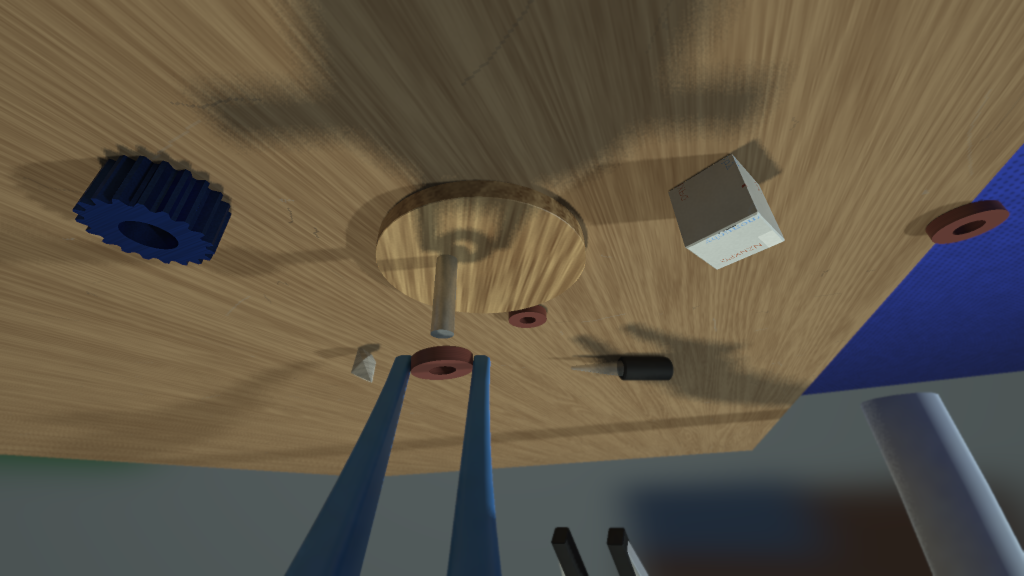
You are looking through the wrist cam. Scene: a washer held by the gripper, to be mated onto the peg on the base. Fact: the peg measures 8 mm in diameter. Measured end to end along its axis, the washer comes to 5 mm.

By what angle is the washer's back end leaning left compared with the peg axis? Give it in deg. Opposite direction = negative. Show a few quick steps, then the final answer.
Leading end at (442, 356)
10 mm back along its center line: (443, 386)
If it were straight, that would be at (440, 386)
The difference has a component of 2.7 px right
At about 3.19 px/mm, that's 2.7 / 3.19 = 0.8 mm
Its back end leans asin(0.8 / 10) = 5° that way, so its leading end points left
Answer: -5
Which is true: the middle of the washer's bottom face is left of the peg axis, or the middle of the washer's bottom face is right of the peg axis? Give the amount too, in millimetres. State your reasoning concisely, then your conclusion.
Leading end at (442, 356), peg at (442, 334)
Gap along the axis ≈ 8.1 mm
Pushed straight on, it lands at (443, 333)
Its miss has a component of 1.6 px right
Scale that way ≈ 2.97 px/mm
Offset = 1.6 / 2.97 = 0.5 mm
Answer: right, 0.5 mm
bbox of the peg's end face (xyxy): [430, 329, 453, 338]
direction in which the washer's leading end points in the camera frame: [-0.11, -0.87, 0.49]
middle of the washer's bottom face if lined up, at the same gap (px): (440, 357)
